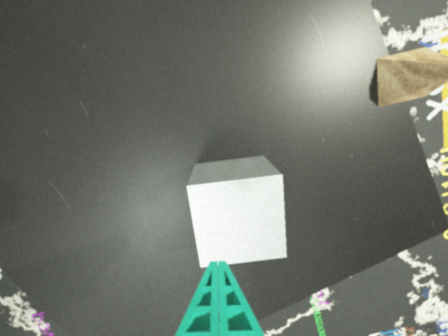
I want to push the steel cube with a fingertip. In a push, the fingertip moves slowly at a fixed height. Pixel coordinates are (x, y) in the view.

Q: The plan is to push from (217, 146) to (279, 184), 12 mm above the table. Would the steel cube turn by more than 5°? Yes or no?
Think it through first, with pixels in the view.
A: In the view, it goes mostly right.
The center of mass is at (235, 205). Projected to the push's height, it's at (233, 196).
The push's line passes above the center of mass.
Pushing right, above the center of mass, turns it clockwise.
Answer: Yes
